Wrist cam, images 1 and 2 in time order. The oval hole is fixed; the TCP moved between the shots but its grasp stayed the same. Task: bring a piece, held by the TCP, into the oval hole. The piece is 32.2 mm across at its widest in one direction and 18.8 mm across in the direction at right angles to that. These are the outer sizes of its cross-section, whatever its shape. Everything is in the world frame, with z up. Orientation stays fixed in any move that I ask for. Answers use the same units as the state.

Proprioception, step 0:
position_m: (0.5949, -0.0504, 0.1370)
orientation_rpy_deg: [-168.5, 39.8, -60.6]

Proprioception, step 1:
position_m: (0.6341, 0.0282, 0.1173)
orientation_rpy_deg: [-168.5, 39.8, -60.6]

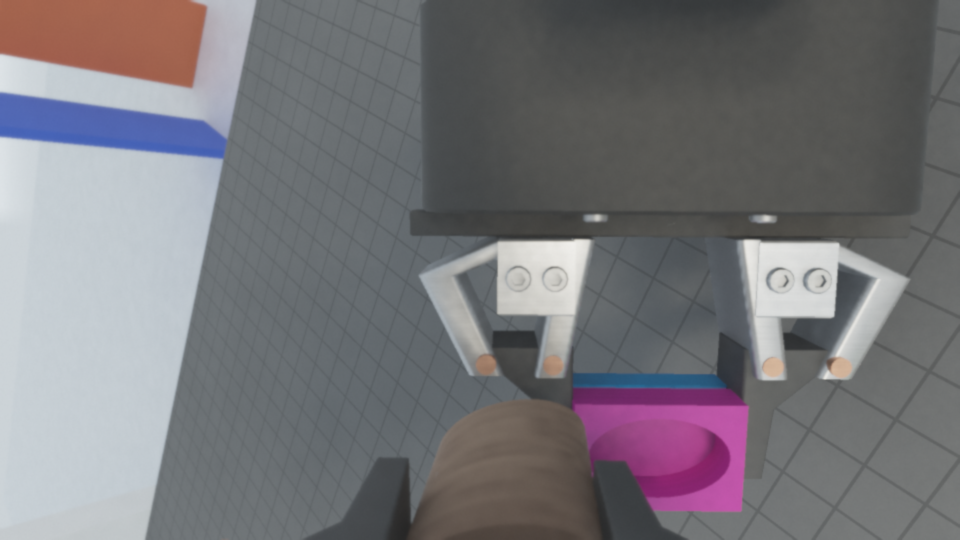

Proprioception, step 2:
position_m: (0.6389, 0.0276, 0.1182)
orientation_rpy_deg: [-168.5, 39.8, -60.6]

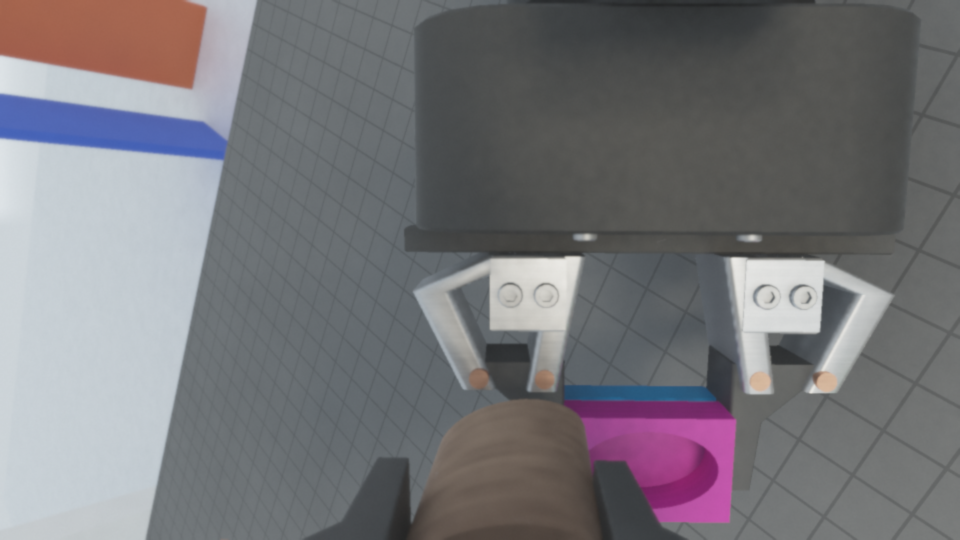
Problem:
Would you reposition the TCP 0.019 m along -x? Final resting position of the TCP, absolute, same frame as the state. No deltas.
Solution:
(0.6199, 0.0276, 0.1182)
